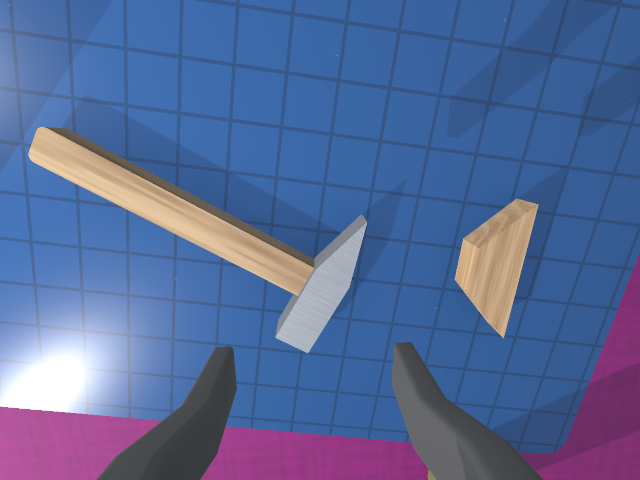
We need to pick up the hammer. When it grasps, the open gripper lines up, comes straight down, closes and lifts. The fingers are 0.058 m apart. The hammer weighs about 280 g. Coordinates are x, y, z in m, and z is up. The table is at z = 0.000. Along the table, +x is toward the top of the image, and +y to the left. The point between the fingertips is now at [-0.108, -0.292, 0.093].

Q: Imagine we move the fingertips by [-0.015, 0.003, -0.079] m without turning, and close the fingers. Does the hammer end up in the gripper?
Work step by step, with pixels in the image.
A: Open fingertips: [259, 308] and [356, 306]
Their height above the table: 0.013 m
Way in: clear.
The fingers overlap it by 0.008 m from their tips.
Width at the pads: 0.034 m
Once gripped, the pads press on it about 15° from head-on.
Weight: about 280 g
Center of mass: [305, 282], 0.015 m horizontally from the middle of where it's gripped
The pads can hold that.
Answer: Yes.
